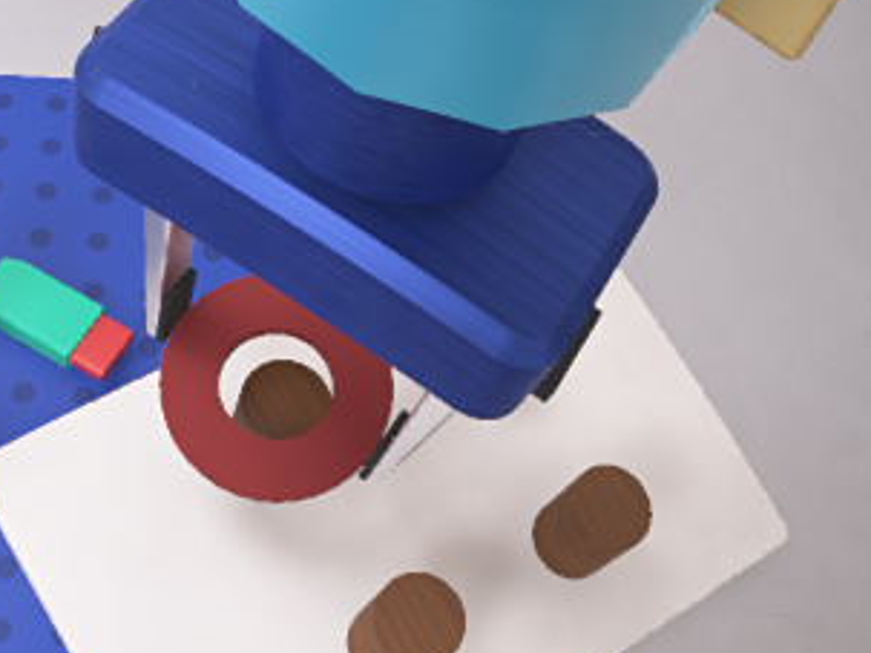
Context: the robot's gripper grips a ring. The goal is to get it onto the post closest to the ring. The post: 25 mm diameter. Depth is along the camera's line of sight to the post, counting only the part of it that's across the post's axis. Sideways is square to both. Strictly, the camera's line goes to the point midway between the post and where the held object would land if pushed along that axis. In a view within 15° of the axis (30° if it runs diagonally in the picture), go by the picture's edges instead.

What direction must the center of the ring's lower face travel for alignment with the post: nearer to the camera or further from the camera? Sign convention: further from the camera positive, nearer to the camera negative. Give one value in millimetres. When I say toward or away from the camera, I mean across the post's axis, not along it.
2.1

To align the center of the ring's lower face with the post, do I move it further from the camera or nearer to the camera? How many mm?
Further, 2.1 mm

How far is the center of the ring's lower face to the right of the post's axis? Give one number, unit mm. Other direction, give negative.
-3.8

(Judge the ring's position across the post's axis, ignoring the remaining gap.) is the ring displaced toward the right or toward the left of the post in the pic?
toward the left

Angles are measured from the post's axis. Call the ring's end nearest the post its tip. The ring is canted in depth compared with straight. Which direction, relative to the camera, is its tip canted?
Away from the camera
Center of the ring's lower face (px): (275, 388)
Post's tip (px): (286, 401)
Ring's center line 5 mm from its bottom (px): (276, 383)
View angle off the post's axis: 26°
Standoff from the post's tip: 8.6 mm
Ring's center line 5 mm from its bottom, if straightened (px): (279, 380)
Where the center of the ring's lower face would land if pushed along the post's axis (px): (270, 402)
